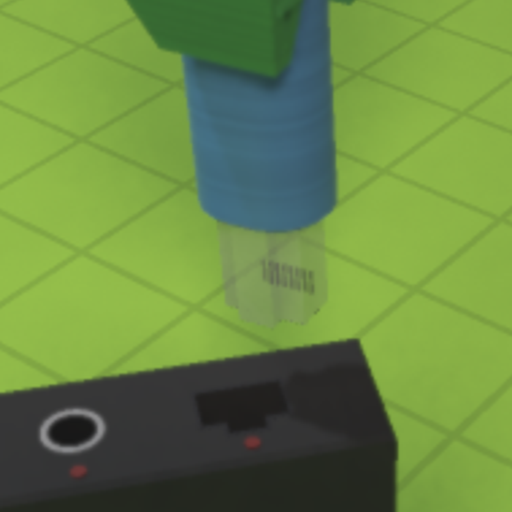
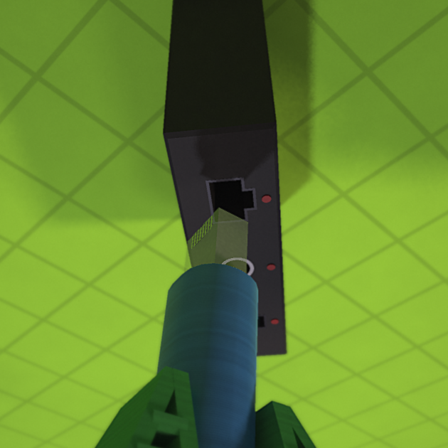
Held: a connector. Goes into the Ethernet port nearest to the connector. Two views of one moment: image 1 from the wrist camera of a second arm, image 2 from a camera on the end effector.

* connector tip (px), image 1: (277, 303)
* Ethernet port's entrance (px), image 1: (241, 403)
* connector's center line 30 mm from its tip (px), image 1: (259, 88)
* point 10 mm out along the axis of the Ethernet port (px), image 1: (236, 346)
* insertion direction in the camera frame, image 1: [-0.02, 0.71, 0.70]
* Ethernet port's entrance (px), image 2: (227, 201)
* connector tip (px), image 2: (217, 231)
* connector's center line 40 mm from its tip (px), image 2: (202, 419)
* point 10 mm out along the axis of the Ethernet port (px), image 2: (228, 234)
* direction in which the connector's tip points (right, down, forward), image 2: [0.07, -0.76, 0.64]
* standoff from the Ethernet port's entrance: 0.0145 m
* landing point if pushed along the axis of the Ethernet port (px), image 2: (216, 181)
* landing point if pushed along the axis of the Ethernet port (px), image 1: (282, 388)
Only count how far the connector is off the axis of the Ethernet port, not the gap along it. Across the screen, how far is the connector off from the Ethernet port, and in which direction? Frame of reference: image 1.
5.8 mm to the right
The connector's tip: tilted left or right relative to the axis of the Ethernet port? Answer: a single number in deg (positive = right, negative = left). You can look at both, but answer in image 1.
1
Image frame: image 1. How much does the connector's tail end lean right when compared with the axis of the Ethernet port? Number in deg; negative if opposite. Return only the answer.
-1
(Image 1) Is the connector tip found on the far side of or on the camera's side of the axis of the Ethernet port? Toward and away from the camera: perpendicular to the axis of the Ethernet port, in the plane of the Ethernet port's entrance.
far side
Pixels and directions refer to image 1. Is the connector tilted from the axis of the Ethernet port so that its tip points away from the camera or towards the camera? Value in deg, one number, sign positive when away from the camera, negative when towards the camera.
-4
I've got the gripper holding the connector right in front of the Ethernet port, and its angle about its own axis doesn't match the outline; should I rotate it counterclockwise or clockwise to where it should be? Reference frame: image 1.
Rotate it 39° counterclockwise.
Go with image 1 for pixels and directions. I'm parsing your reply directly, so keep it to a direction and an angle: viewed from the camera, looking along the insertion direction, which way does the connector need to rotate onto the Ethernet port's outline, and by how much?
counterclockwise 39°
